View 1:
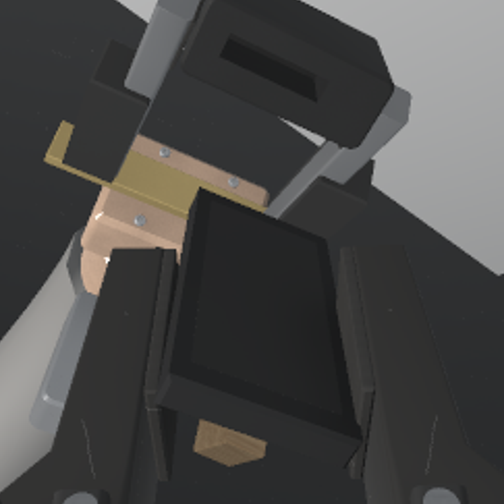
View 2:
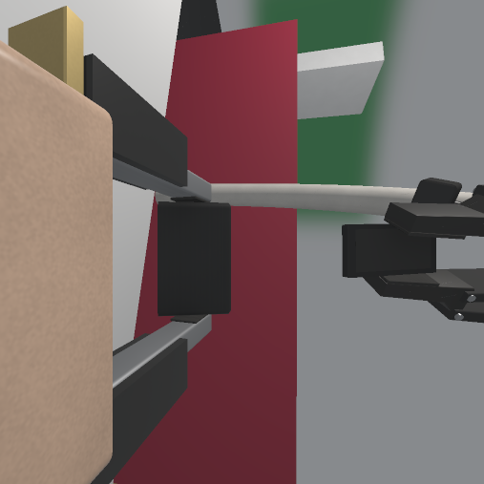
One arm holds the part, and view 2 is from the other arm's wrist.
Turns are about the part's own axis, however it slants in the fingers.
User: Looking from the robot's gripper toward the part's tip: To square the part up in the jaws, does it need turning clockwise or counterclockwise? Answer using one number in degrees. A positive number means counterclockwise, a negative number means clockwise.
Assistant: 25.3
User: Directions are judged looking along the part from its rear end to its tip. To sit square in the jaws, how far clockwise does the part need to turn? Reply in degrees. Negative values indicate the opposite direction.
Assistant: -25.3
